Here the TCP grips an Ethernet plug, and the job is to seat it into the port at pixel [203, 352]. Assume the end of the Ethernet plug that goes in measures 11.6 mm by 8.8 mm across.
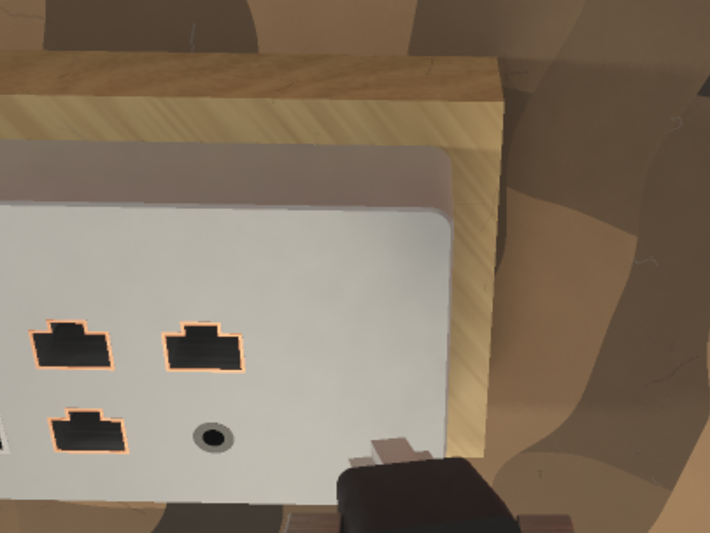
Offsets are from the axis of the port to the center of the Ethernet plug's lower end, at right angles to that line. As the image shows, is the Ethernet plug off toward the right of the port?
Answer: Yes

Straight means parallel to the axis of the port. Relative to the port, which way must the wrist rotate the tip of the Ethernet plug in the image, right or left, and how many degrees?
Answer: Right, 5 degrees

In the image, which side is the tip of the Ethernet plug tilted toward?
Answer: Left

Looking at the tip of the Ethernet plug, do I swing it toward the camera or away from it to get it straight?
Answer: Toward

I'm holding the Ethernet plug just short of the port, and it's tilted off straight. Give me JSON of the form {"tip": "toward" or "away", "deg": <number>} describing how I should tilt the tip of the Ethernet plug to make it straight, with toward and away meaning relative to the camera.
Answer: {"tip": "toward", "deg": 33}

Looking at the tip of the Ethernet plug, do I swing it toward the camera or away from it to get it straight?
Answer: Toward
